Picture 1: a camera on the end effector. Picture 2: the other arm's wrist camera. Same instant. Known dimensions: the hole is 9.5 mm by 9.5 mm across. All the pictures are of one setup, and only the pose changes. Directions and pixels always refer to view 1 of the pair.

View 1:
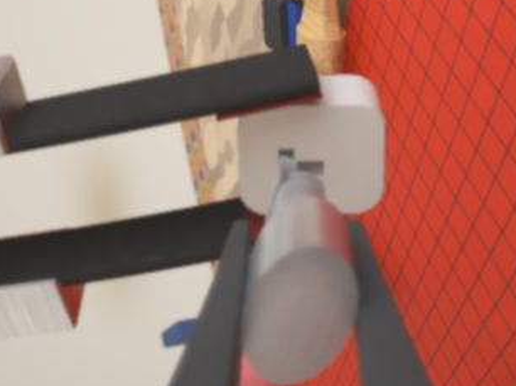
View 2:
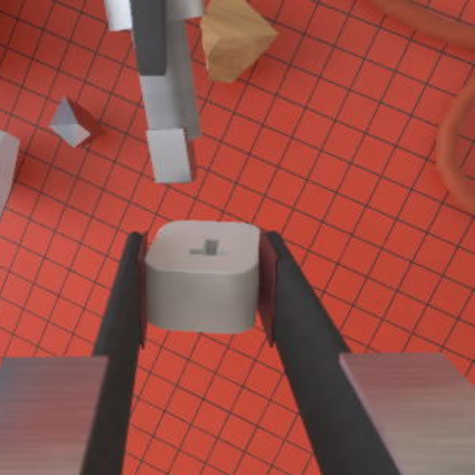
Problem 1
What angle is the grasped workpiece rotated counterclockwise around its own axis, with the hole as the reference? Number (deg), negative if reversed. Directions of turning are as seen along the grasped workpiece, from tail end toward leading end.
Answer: -18

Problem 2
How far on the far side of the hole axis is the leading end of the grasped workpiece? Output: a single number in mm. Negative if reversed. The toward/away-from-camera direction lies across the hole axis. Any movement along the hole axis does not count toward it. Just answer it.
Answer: -6.3

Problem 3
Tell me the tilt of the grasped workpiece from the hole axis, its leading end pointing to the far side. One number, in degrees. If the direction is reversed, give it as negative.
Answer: +8

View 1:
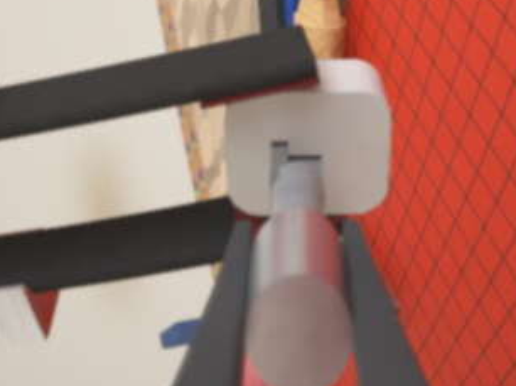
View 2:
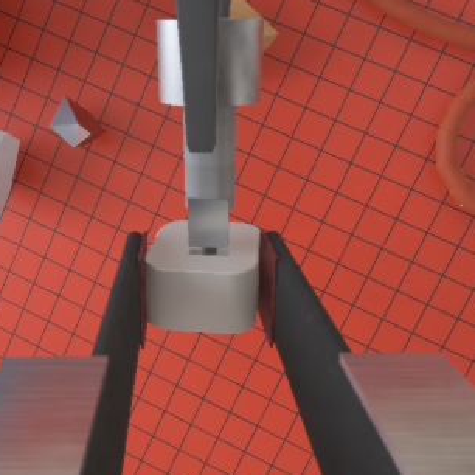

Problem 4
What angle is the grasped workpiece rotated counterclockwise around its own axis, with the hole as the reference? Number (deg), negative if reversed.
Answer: 0

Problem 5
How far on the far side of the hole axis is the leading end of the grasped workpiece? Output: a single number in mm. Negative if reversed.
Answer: 0.0

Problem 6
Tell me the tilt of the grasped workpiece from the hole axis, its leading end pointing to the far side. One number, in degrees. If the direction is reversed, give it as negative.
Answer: 0

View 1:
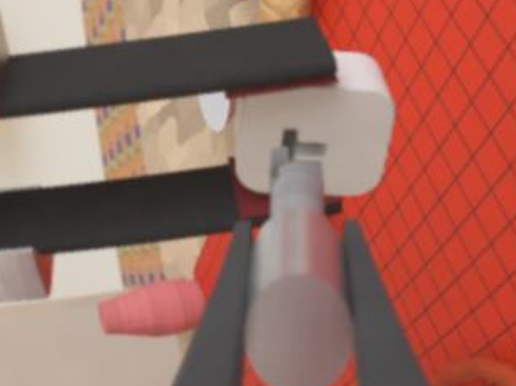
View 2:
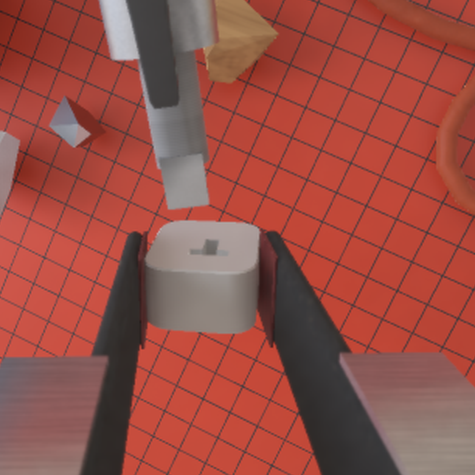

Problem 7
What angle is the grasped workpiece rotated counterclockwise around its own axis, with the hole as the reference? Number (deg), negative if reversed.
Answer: +7

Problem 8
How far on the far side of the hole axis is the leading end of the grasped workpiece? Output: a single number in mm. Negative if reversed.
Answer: -5.1

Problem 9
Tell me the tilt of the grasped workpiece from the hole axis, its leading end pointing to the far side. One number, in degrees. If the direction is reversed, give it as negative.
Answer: +8
